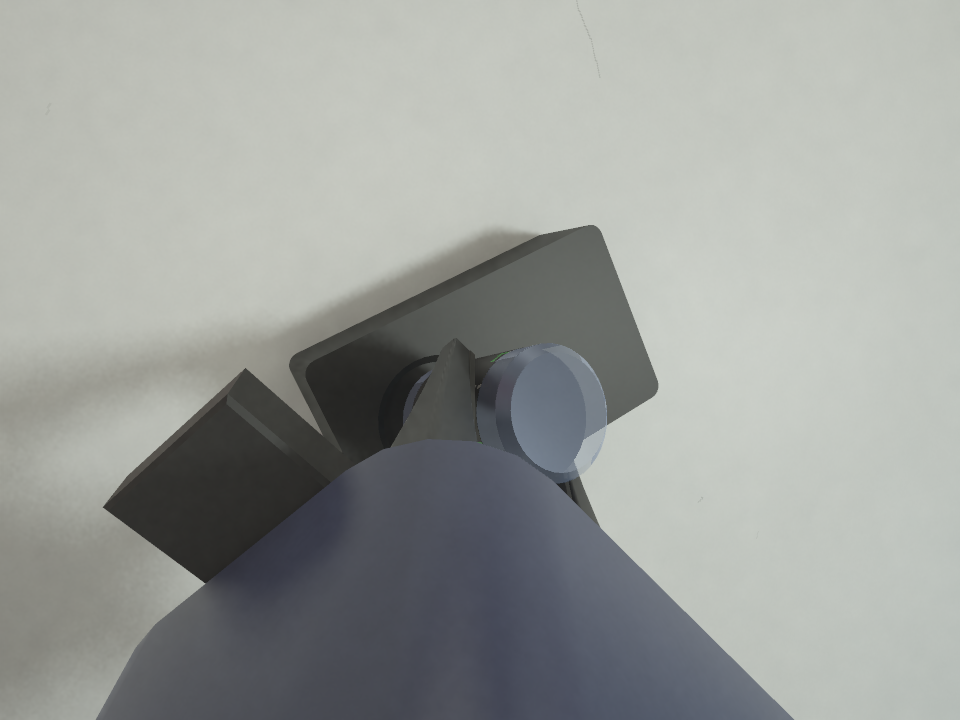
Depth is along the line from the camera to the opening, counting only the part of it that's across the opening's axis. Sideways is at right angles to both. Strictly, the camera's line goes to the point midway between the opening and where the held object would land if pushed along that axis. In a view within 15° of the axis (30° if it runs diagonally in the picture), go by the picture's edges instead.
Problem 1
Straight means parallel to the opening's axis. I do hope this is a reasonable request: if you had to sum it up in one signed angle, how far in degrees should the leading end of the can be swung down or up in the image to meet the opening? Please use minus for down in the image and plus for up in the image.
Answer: +14°
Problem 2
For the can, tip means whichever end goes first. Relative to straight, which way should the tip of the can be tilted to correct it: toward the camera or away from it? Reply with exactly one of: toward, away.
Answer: away
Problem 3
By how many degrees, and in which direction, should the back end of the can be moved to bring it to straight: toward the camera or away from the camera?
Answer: 4°, toward the camera
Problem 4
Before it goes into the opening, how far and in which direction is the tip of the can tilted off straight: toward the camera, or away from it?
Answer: 4° toward the camera
